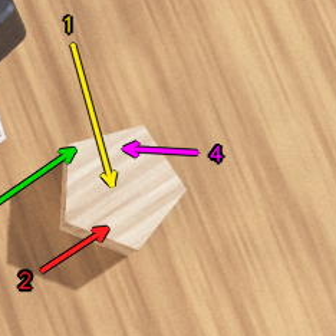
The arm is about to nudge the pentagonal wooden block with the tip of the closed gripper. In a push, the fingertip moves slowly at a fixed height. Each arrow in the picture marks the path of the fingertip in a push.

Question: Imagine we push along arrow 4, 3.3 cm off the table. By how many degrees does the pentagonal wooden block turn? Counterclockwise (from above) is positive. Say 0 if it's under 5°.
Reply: 36

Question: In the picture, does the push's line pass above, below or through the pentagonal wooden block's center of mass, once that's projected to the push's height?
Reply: Above it

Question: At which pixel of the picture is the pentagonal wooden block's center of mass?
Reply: (115, 191)

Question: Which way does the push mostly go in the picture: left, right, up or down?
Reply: left
